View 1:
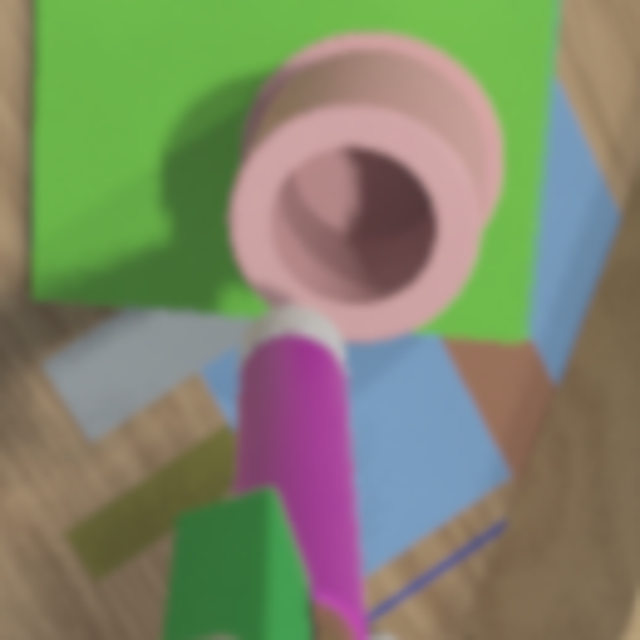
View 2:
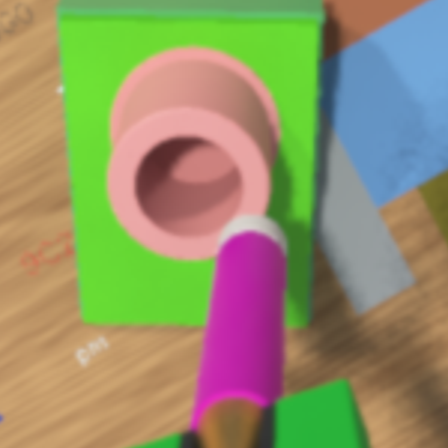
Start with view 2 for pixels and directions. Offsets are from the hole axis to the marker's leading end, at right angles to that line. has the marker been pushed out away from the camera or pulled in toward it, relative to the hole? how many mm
pushed out away from the camera, 5 mm
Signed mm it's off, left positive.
-12 mm
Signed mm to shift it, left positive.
12 mm
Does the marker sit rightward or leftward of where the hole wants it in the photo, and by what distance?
Rightward, 12 mm
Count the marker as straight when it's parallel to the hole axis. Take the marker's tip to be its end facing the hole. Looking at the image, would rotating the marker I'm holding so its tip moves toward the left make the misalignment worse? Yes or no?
No
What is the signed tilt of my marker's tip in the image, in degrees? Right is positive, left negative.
2°
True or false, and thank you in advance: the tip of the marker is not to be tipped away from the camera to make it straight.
True
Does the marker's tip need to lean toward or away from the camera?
It needs to lean toward the camera.
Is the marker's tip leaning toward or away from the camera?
It's leaning away from the camera.
